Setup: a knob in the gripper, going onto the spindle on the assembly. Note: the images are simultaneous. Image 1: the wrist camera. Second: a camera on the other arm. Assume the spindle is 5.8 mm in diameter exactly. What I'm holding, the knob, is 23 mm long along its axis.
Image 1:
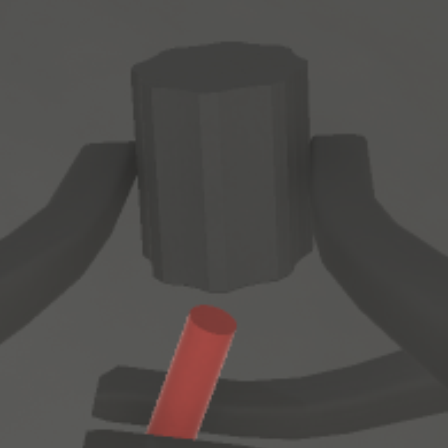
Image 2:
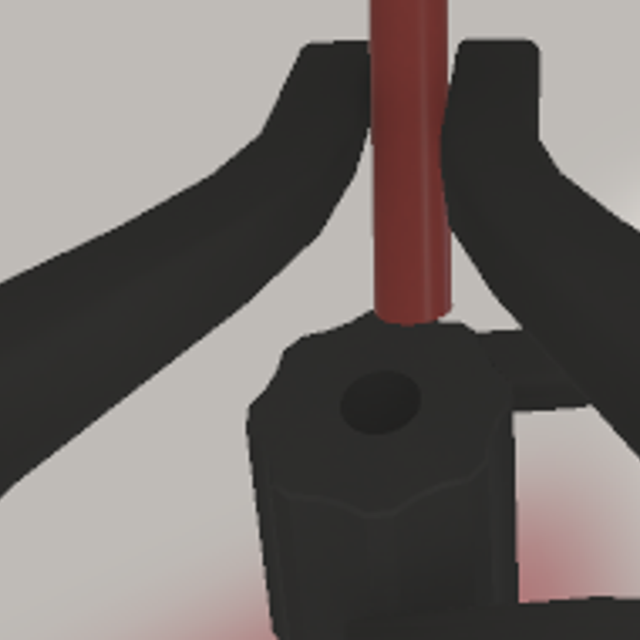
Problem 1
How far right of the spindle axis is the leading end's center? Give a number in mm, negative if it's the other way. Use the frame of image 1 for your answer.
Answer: -1
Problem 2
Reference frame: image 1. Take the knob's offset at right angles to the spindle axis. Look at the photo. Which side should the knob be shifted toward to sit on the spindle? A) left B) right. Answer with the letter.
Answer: B
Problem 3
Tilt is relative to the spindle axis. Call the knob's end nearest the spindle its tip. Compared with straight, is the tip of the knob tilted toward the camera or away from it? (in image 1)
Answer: The tip is tilted 3° away from the camera.
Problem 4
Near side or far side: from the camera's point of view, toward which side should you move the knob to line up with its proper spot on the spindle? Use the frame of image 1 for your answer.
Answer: Near side
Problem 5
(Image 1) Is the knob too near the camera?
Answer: No
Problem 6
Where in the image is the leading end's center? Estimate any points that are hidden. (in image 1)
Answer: x=228, y=250
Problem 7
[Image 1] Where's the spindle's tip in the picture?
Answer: x=213, y=319
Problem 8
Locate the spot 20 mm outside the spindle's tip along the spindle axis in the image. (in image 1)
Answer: x=269, y=165
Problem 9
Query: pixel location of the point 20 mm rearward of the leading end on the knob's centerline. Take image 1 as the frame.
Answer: x=221, y=88
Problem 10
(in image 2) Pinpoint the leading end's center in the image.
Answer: x=380, y=401
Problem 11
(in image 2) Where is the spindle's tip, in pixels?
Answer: x=413, y=308
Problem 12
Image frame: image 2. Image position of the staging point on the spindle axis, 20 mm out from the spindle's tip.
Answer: x=417, y=567
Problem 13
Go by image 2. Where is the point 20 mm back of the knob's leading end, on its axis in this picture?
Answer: x=395, y=584
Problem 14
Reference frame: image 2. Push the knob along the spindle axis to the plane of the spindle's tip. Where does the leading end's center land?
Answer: x=379, y=305
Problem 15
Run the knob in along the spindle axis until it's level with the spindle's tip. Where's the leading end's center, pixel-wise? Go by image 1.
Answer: x=208, y=306
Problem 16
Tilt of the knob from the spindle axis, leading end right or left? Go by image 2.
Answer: Left
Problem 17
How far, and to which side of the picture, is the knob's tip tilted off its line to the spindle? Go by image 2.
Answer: 2° to the left
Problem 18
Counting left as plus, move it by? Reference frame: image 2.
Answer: -3 mm
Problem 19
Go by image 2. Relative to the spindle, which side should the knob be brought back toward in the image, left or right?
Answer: Right
